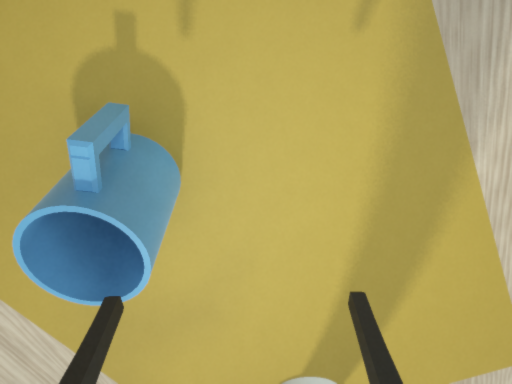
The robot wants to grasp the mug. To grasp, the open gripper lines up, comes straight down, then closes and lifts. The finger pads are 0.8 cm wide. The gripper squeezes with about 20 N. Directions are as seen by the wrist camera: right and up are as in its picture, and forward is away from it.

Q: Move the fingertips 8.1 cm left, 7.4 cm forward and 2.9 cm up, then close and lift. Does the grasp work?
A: Yes.

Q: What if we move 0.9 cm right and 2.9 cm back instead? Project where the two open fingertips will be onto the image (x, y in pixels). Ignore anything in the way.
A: (115, 330) and (401, 325)

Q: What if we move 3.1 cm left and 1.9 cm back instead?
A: (8, 319) and (271, 314)
